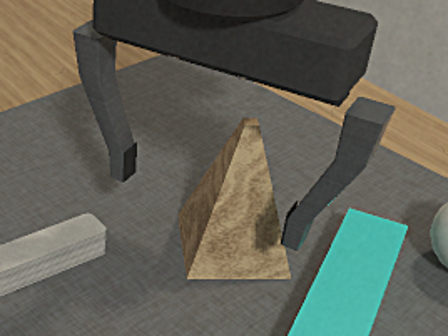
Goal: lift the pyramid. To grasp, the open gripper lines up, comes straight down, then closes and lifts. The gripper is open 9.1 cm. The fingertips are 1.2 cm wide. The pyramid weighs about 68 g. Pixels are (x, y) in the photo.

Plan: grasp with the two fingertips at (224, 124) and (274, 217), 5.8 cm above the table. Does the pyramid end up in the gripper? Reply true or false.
true
